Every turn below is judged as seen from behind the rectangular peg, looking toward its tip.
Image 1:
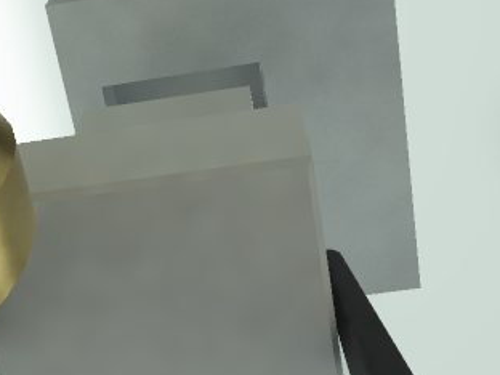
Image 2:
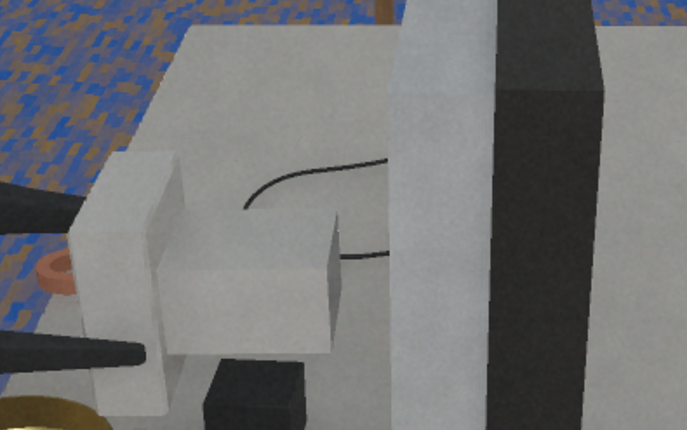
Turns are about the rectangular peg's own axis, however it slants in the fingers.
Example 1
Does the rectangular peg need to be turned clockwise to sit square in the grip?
yes
